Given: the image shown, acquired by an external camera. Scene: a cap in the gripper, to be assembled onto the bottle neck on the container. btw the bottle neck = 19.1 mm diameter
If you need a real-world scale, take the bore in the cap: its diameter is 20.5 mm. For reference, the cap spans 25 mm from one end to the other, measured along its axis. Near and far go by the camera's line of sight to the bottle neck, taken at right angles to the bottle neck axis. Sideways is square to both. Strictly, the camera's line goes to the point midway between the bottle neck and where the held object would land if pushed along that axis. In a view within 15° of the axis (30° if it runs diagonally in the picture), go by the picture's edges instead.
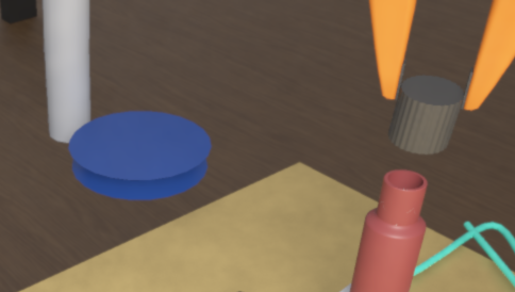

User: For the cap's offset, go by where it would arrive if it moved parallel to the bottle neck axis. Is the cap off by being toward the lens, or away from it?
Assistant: Away from the lens, 5 mm.
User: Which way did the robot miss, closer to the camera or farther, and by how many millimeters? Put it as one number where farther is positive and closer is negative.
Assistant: +5 mm
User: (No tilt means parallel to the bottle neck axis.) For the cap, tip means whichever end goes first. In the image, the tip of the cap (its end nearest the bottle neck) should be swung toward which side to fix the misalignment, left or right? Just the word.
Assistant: right
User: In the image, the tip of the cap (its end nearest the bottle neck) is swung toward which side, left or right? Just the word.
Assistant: left
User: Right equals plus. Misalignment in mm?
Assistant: 1 mm
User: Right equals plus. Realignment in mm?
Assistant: -1 mm
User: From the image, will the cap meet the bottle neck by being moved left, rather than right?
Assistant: Yes
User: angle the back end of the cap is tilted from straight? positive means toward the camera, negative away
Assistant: +4°
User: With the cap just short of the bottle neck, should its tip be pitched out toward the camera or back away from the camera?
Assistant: Out toward the camera
